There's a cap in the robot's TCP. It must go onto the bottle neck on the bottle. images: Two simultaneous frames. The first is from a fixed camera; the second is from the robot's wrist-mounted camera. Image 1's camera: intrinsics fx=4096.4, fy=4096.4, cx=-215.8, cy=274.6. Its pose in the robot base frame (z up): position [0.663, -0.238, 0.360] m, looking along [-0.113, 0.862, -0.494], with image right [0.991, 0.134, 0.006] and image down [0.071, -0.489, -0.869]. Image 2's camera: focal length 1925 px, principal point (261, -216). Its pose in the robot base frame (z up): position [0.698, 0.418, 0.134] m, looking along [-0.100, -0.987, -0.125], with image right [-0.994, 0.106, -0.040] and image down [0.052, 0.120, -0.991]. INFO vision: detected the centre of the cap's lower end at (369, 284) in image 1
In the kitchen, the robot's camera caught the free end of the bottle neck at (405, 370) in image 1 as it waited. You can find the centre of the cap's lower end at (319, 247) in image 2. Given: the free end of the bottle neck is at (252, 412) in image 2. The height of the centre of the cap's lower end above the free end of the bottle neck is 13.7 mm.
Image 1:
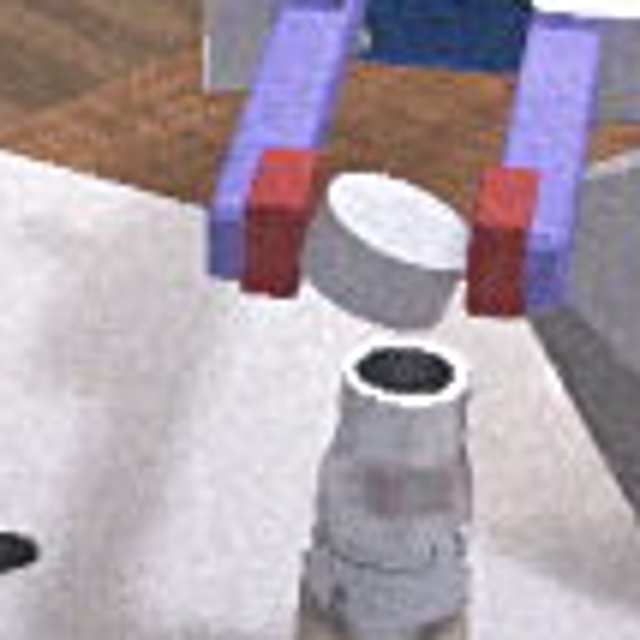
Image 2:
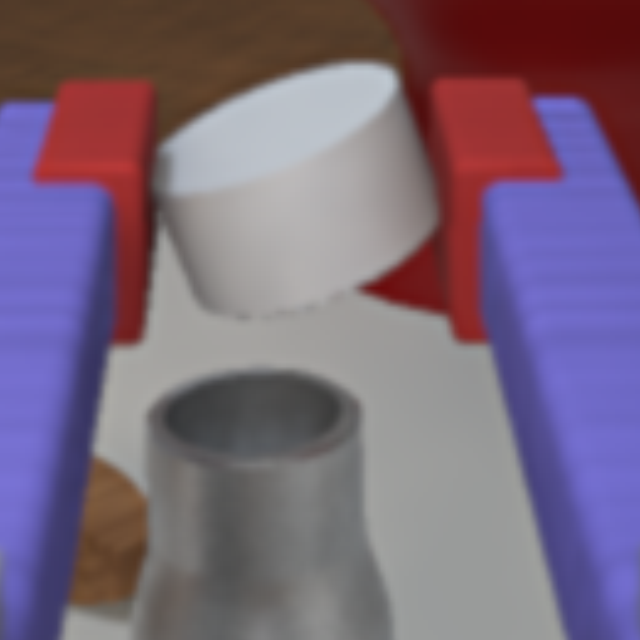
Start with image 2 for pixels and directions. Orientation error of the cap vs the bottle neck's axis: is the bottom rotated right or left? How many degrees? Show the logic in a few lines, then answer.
Bottom at (319, 247)
10 mm back along its center line: (275, 139)
If it were straight, that would be at (315, 130)
The difference has a component of 40.1 px left
At about 12.21 px/mm, that's 40.1 / 12.21 = 3.3 mm
Its top leans asin(3.3 / 10) = 19° that way, so its bottom points right
So: Right, 19°
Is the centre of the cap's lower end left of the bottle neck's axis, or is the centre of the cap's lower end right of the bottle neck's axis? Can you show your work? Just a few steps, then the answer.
Bottom at (319, 247), bottle neck at (252, 412)
Gap along the axis ≈ 13.7 mm
Pushed straight on, it lands at (325, 405)
Its miss has a component of 73.2 px right
Scale that way ≈ 12.01 px/mm
Offset = 73.2 / 12.01 = 6.1 mm
So: Right
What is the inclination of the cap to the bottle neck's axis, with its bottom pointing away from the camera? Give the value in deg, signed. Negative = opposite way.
2
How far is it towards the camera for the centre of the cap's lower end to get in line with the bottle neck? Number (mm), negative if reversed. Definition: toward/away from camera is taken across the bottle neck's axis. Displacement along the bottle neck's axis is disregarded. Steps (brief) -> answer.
Image 2: bottom at (319, 247), bottle neck at (252, 412)
Image 1: bottom at (369, 284), bottle neck at (405, 370)
Let g be the gap along the axis, d the offset away from image 2's camera, and s the offset to the right in image 2
s ≈ 6.1 mm
In image 2 it looks 12.6 mm out along the axis: 0.9 g + 0.43 d - 0.01 s = 12.6
In image 1 it looks 11.5 mm out along the axis: 0.86 g - 0.51 d + 0.03 s = 11.5
Solving: g = 13.7 mm, d = 0.8 mm
So: 0.8
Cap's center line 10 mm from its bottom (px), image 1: (398, 227)
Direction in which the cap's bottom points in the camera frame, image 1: [-0.33, 0.79, 0.51]
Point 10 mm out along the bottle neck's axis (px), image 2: (247, 297)
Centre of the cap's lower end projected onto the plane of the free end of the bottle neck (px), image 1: (362, 368)
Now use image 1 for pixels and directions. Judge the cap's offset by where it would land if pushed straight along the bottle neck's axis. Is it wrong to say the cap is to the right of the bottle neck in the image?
Yes
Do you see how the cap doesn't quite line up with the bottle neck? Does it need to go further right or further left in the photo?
It needs to go further right.
